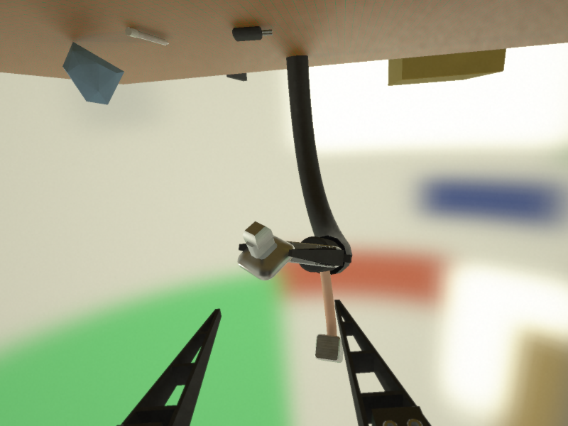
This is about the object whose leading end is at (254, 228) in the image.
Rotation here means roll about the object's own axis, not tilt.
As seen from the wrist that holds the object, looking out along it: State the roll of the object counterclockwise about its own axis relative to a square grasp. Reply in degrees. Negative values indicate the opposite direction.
22

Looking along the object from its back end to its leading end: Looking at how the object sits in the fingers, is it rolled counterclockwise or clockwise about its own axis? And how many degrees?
Counterclockwise, 22°
